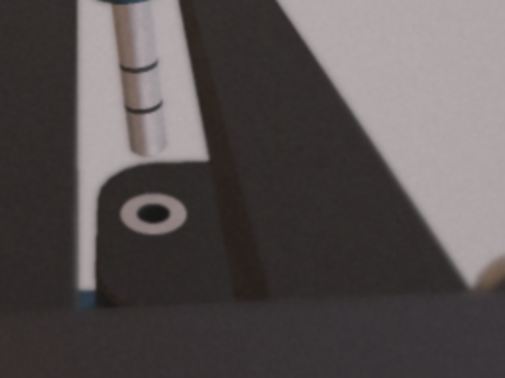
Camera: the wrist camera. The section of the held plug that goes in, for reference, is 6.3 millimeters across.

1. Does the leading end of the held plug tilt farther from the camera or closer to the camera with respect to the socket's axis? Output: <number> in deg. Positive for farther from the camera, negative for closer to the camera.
+2
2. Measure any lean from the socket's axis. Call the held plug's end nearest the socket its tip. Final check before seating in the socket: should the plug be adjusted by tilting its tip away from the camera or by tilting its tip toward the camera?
It should be adjusted by tilting its tip 2° toward the camera.
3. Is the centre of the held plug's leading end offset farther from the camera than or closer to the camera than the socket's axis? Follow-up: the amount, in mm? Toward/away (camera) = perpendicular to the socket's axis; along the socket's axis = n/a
Closer, 16.7 mm
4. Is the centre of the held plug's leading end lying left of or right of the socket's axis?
Left
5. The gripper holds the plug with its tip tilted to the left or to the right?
The tip is tilted to the right.
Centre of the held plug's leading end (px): (148, 150)
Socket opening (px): (153, 213)
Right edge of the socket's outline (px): (170, 213)
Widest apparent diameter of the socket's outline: 35 px
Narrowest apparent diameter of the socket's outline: 21 px
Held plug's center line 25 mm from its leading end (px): (132, 15)
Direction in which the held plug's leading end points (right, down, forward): [0.10, 0.89, 0.44]
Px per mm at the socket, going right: 5.3
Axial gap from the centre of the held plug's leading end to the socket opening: 25.0 mm
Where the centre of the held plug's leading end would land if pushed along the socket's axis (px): (148, 271)
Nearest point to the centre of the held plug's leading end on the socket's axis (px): (153, 98)
